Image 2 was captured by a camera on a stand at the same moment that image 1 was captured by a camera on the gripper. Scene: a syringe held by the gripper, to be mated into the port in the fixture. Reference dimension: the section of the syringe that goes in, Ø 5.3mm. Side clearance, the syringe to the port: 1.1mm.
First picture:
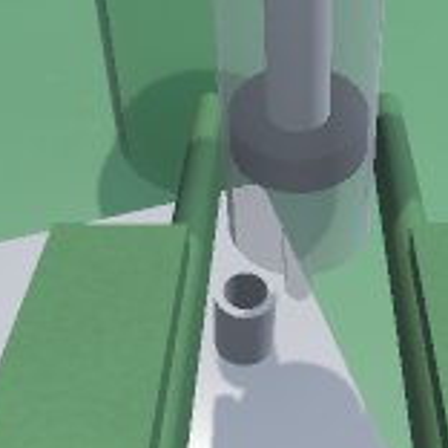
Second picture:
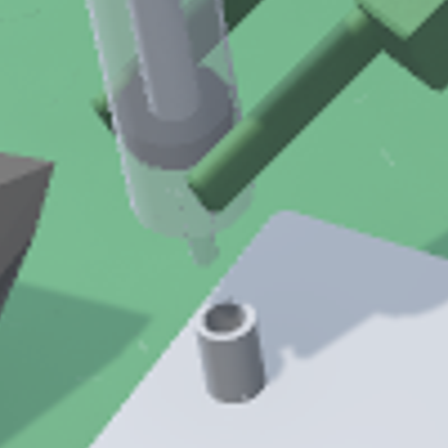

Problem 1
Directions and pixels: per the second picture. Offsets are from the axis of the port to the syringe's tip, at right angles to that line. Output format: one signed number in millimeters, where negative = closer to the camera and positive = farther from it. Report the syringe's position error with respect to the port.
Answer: 9.1
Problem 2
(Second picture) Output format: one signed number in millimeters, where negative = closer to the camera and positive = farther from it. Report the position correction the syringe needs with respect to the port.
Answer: -9.1
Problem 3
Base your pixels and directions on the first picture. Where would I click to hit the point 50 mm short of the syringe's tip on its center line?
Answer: x=297, y=35
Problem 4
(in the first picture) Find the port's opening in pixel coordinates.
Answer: x=245, y=290
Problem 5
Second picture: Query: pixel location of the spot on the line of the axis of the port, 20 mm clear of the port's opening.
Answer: x=209, y=232
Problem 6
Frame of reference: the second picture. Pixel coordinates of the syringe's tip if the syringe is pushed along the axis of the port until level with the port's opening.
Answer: x=209, y=283
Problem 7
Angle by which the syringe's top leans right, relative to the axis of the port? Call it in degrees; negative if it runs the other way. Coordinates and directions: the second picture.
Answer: -1
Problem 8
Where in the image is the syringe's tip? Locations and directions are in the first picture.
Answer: x=299, y=289
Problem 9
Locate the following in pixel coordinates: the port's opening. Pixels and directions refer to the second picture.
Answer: x=224, y=318
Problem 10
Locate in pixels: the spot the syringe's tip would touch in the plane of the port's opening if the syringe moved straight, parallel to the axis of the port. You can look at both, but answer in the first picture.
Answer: x=297, y=311
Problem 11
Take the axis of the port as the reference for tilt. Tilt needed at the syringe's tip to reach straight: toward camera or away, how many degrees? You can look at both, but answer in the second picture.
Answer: Toward, 5°
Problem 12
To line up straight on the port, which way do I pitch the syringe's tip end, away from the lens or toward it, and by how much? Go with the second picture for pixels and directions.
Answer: Toward the lens, 5°
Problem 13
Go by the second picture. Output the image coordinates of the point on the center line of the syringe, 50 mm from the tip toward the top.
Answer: x=164, y=50
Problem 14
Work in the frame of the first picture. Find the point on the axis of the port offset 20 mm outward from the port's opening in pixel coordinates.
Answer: x=247, y=214
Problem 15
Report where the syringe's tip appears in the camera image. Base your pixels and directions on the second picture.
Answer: x=205, y=257
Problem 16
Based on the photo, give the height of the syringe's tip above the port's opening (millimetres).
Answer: 6.1 mm
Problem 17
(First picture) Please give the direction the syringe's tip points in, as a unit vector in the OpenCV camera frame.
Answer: [0.00, 0.78, 0.62]
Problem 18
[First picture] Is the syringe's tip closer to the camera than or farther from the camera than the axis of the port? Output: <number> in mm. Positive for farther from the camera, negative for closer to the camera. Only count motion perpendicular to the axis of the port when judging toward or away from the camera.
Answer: -3.3
